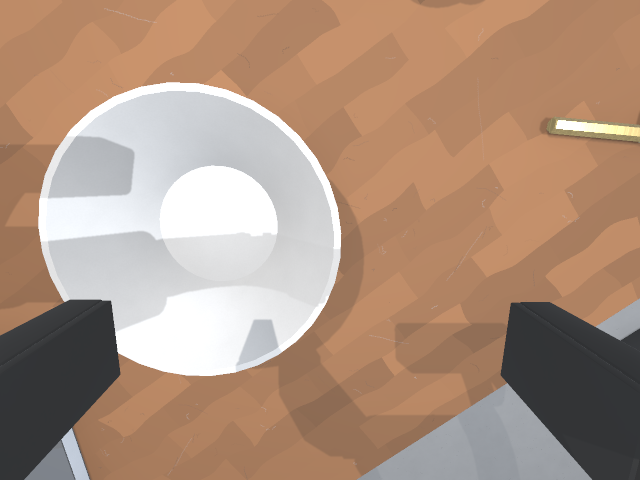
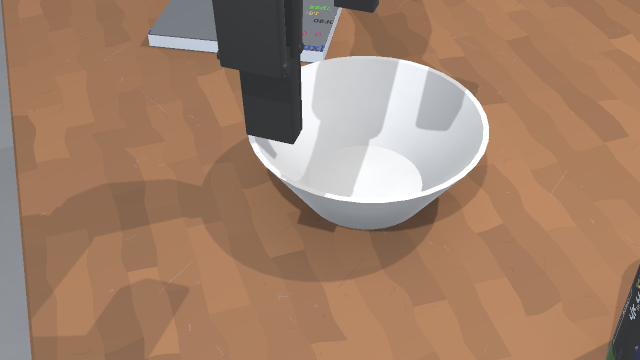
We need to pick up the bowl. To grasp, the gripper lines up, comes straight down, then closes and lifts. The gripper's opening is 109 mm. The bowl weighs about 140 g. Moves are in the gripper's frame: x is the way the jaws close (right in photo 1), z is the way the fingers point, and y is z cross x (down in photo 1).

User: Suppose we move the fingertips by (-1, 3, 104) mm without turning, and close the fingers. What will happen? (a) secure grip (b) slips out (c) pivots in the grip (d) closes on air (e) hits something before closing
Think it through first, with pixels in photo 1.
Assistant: Open fingertips: (216, 252) and (404, 254)
Their height above the table: 27 mm
Way in: clear.
The fingers overlap it by 26 mm from their tips.
Width at the pads: 25 mm
Once gripped, the pads press on it about 20° from head-on.
Weight: about 140 g
Center of mass: (210, 231), 64 mm horizontally from the middle of where it's gripped
That's more twist than the pads can resist.
Answer: c
